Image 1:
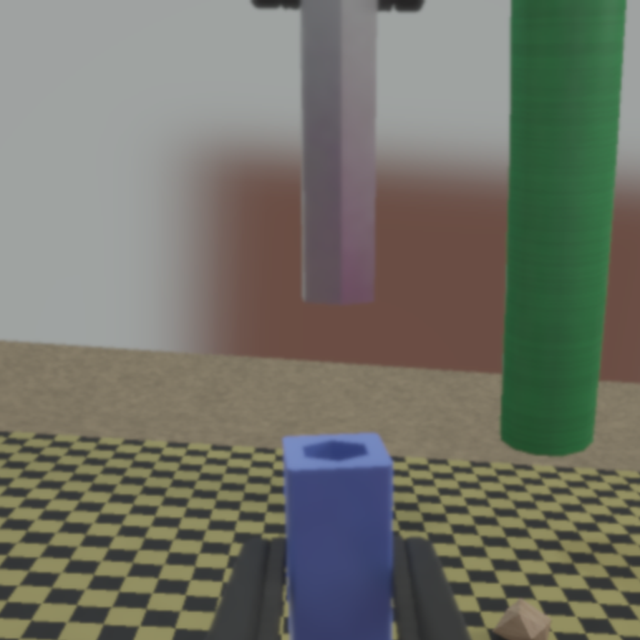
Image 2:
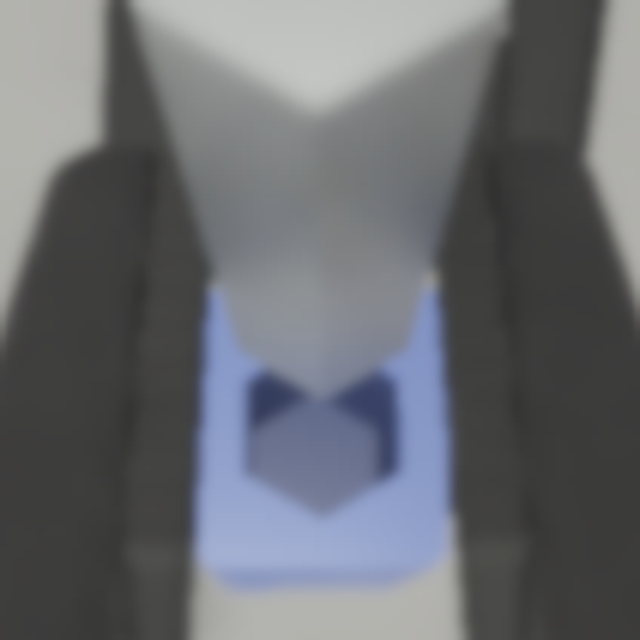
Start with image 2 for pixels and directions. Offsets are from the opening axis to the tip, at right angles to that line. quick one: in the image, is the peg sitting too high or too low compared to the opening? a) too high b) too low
a
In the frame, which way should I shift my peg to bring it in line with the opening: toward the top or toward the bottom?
bottom
